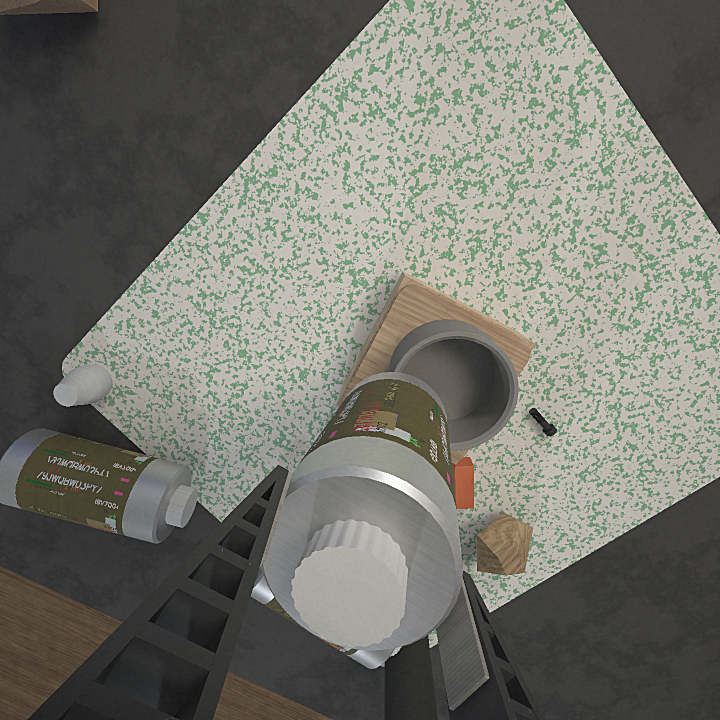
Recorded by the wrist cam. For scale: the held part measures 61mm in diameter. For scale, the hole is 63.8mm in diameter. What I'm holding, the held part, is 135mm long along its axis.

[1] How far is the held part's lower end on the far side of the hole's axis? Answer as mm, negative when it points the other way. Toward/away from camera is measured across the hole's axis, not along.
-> 8
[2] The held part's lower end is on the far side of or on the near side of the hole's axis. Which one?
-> far side
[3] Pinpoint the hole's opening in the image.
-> (453, 394)
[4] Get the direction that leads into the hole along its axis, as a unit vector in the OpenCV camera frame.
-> [0.06, -0.29, 0.96]
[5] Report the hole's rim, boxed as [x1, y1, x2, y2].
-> [397, 339, 510, 444]
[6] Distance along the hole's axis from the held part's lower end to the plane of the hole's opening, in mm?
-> 4 mm
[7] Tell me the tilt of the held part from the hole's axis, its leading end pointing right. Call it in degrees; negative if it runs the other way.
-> 5
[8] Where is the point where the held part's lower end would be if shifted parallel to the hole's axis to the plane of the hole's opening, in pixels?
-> (393, 419)
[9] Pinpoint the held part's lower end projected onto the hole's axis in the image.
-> (454, 396)
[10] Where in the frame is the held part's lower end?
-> (393, 422)
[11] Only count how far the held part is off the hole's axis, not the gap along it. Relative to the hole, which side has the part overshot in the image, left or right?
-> Left
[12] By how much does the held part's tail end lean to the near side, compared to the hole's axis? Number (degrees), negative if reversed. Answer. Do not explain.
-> 6
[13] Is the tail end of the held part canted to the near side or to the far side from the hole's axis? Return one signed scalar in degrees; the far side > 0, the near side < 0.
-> -6
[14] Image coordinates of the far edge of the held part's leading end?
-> (403, 468)
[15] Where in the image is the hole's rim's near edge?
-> (442, 341)
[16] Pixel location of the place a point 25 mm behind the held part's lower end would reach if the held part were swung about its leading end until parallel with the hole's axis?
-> (394, 443)
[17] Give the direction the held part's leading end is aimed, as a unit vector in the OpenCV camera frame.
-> [0.18, -0.21, 0.96]
